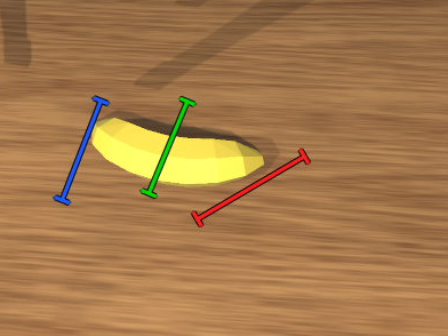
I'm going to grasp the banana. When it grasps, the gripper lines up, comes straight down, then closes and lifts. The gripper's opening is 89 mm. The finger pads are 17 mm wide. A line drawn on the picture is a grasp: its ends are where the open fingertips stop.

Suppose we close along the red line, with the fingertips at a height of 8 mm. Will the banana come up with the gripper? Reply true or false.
false
